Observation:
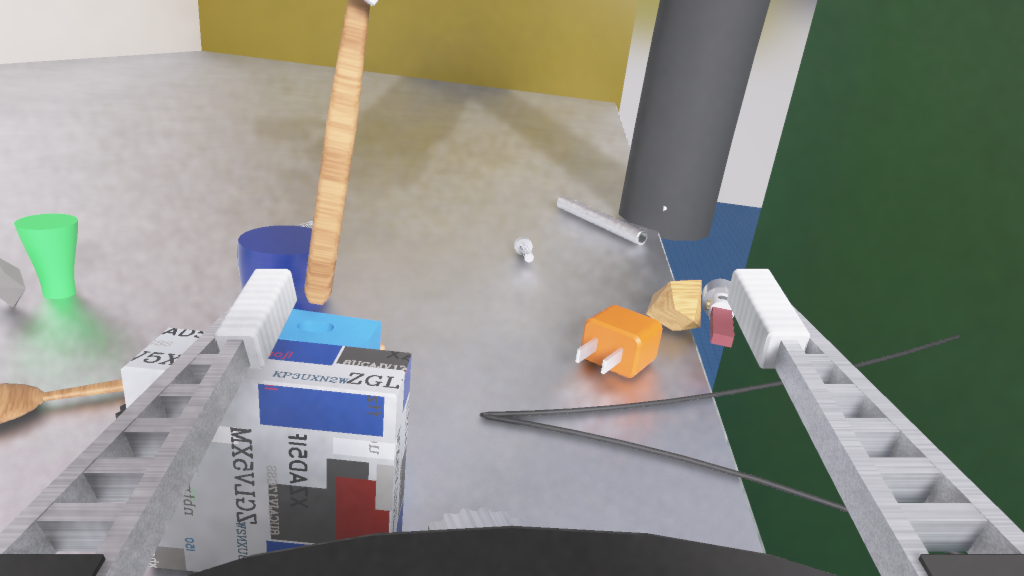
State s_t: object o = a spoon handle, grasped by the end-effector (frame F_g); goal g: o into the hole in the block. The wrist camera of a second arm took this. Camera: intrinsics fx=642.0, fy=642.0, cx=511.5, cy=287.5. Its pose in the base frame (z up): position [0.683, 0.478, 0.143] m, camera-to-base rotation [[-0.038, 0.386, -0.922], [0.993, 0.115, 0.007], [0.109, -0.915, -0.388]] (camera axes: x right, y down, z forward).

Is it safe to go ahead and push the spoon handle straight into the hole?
No. Tilt the spoon handle's tail end 7° to the left and 4° away from the viewer, pivoting on its lower end. Twist it 12° clockwise, as seen from its tail end. Shift the spoon handle 2.2 mm away from the viewer. Then slide it straight in.
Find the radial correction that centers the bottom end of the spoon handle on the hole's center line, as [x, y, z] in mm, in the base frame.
[-1.9, -1.0, 0.0]
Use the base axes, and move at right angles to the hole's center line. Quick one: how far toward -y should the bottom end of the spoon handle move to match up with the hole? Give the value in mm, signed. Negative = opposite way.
1.0
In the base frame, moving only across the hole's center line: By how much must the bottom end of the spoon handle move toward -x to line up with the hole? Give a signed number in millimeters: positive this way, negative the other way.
1.9
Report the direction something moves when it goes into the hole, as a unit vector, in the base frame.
[0.00, 0.00, -1.00]
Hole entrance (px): x=315, y=326
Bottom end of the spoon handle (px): x=316, y=302
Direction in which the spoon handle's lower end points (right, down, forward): [-0.25, 0.88, 0.40]
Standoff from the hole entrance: 10.3 mm
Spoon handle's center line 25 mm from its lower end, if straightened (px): x=315, y=232
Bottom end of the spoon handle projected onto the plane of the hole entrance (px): x=316, y=329
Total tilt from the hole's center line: 8°
